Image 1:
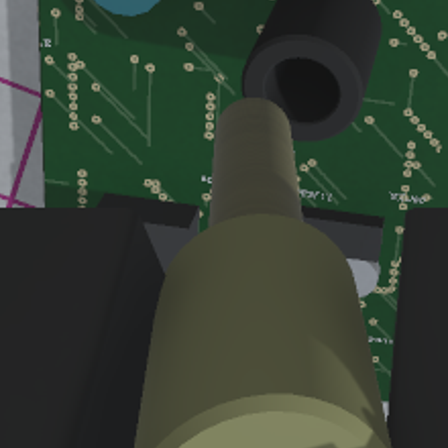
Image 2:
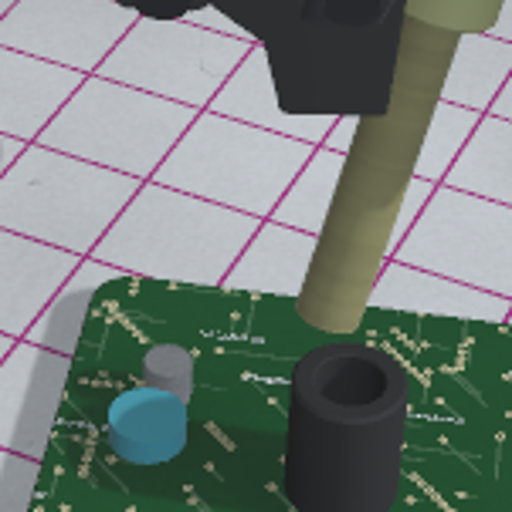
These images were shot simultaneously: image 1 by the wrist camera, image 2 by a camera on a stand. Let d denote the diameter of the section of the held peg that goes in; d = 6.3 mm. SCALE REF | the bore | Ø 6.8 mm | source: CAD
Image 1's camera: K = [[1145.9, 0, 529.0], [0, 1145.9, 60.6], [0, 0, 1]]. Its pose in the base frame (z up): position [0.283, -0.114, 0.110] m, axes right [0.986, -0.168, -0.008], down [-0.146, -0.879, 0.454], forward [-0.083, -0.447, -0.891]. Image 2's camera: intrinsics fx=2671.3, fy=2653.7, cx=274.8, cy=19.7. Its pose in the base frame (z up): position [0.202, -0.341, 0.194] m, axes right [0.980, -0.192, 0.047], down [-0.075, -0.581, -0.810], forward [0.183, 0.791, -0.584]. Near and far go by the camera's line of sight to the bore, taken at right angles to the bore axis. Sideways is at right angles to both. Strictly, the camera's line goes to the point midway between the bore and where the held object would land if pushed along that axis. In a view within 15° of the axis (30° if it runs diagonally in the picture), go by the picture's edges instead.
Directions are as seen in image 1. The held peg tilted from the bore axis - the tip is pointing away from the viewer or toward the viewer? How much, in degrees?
away, 17.2°
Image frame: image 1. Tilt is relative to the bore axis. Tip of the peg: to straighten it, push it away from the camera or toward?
Toward
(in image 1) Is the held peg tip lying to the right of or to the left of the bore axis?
left
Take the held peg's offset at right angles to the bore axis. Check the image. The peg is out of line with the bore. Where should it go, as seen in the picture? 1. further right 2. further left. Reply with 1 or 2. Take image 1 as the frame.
1
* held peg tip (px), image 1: x=253, y=132
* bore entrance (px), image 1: x=301, y=91
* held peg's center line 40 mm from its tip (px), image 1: x=260, y=360
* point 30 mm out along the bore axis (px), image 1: x=220, y=299
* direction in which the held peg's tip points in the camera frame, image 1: [-0.24, -0.24, 0.94]
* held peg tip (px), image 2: x=327, y=315
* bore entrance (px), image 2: x=349, y=379
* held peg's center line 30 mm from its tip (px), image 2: x=424, y=35
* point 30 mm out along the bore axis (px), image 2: x=371, y=135
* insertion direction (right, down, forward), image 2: [-0.05, 0.81, 0.58]
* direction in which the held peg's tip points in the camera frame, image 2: [-0.28, 0.88, 0.37]
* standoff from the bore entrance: 8.0 mm
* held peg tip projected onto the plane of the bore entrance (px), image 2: x=322, y=377
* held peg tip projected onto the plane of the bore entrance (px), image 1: x=272, y=88
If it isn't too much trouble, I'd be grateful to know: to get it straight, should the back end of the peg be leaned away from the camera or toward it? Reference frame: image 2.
Toward
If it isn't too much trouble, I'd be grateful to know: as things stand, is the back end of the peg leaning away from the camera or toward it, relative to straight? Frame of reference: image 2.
Away
